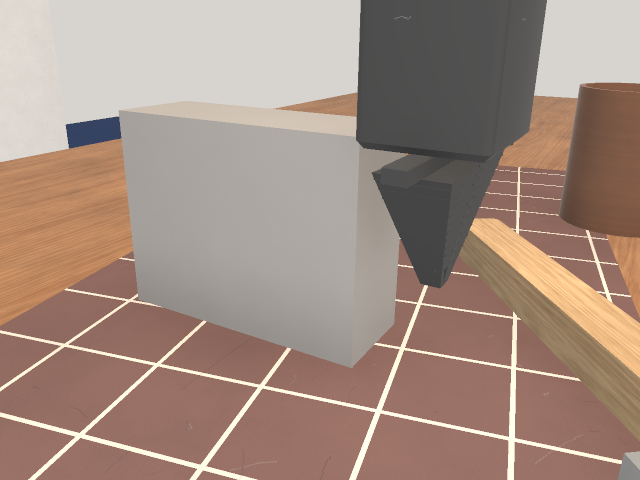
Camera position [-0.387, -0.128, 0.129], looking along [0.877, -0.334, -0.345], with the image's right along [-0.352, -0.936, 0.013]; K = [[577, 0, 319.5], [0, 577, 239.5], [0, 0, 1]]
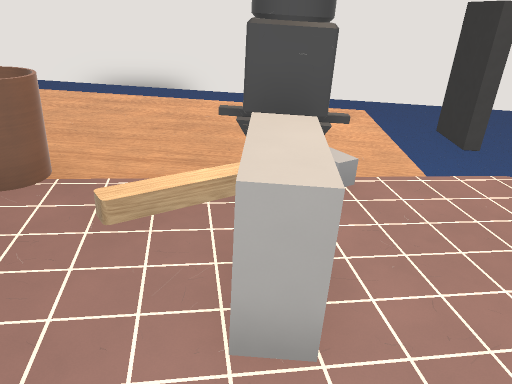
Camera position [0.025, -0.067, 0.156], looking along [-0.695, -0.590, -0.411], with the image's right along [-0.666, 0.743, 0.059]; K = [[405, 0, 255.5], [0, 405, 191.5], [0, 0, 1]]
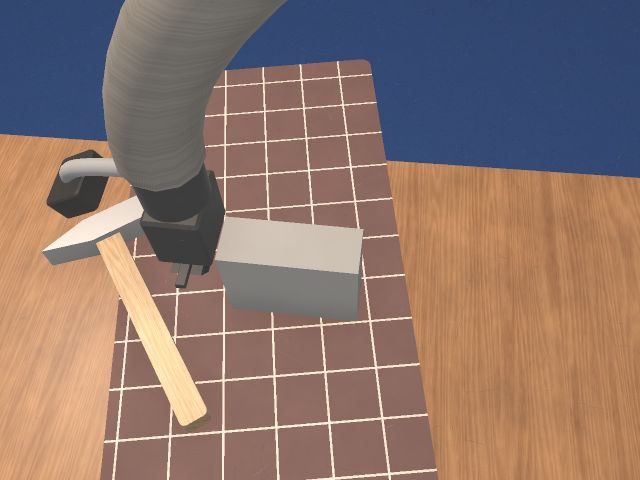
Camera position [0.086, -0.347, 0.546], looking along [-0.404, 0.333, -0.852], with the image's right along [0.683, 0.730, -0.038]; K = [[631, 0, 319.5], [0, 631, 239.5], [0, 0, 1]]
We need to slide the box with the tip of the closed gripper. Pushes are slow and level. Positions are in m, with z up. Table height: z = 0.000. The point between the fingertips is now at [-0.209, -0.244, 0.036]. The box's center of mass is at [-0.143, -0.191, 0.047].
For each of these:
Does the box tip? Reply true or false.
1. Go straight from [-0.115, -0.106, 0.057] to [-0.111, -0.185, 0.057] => false
